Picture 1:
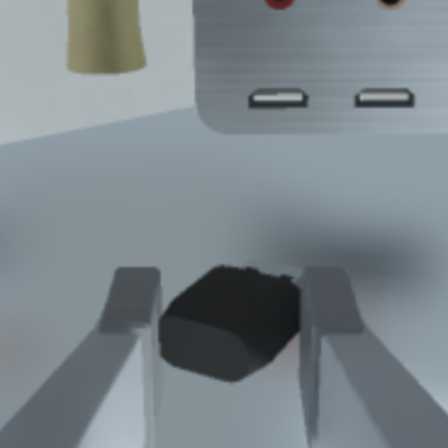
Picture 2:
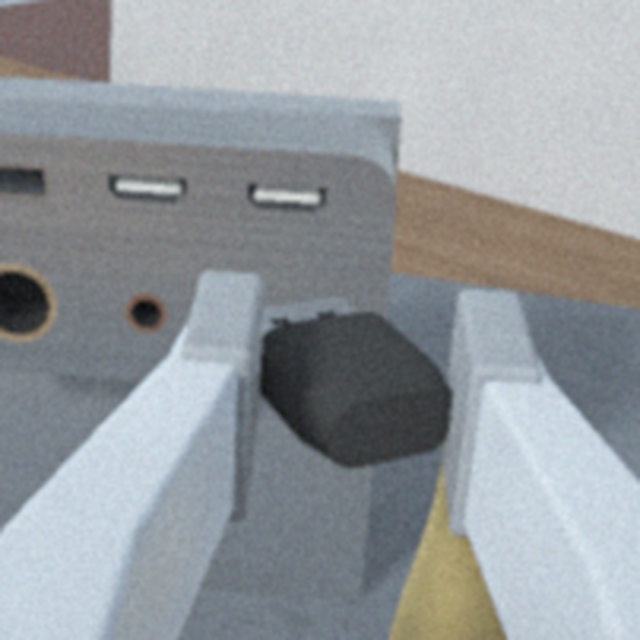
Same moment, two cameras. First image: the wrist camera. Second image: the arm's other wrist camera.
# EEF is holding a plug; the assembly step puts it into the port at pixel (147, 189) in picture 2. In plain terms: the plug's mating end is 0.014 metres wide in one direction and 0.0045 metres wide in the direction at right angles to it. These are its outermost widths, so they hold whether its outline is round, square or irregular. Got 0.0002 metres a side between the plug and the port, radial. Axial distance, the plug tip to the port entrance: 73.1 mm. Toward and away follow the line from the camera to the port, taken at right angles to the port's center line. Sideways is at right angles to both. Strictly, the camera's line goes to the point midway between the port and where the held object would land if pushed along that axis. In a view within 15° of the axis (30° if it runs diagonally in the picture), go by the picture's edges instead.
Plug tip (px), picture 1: (279, 275)
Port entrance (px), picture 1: (384, 97)
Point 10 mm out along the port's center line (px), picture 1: (392, 109)
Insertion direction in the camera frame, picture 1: [0.00, -0.37, 0.93]
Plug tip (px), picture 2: (287, 319)
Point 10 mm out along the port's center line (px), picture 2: (138, 208)
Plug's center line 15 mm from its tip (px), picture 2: (343, 376)
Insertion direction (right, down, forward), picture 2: [0.00, -0.33, 0.95]
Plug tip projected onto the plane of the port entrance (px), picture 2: (308, 143)
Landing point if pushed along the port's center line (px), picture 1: (264, 140)

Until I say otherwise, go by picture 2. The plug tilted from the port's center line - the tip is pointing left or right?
Left

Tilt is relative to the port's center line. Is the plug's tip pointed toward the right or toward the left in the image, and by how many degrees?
Toward the left, 27°

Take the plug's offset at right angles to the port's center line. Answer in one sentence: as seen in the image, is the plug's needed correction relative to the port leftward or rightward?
Its needed correction is leftward.

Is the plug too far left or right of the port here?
right

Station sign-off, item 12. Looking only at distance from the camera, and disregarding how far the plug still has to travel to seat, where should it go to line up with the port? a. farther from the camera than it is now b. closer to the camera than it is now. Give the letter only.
a
